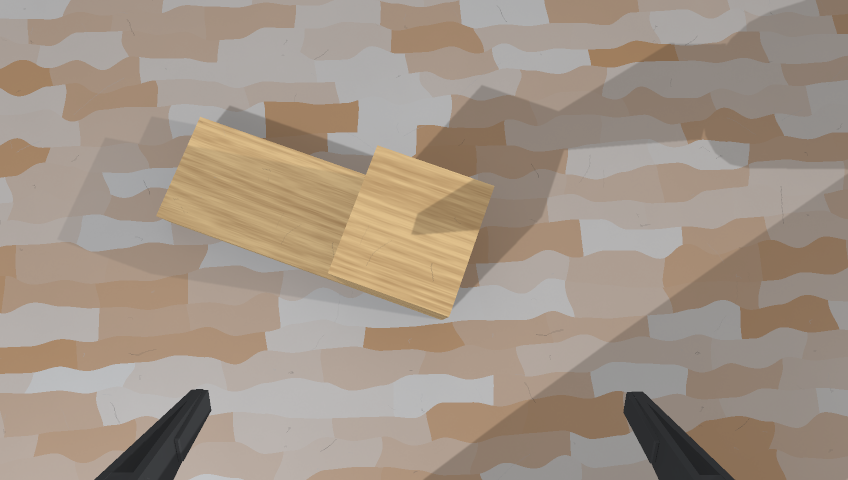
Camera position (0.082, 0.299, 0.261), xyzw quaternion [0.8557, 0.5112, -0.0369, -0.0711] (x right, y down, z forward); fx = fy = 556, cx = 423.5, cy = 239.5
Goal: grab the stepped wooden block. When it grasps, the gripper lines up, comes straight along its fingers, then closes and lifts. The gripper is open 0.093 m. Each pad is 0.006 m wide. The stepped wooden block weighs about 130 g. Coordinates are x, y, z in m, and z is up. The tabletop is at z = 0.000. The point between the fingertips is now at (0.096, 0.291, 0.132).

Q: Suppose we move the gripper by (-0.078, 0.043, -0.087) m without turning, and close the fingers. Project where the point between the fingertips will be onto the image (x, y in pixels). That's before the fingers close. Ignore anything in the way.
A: (419, 147)

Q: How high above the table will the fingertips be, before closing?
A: 0.045 m

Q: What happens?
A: It slips out of the fingers as they lift.
